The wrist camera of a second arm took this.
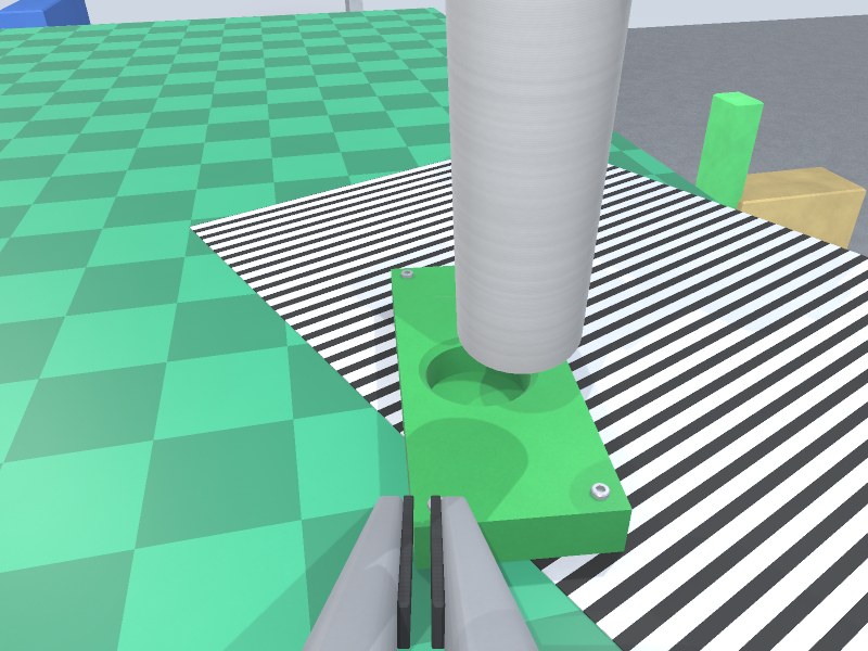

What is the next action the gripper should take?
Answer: Tilt the grasped tube's tail end 13 deg farther from the camera, pivoting on its lower end. Shift the grasped tube 0.0100 m left and 0.0200 m farther from the camera. Then guide it straight in.

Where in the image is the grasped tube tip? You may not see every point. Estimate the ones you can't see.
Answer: [519, 326]

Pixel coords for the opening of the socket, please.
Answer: [478, 368]

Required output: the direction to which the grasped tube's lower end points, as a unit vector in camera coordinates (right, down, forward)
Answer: [0.05, 0.70, 0.71]

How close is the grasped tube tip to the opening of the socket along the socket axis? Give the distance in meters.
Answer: 0.0272 m

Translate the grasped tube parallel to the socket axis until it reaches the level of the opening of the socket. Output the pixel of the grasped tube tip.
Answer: [513, 416]
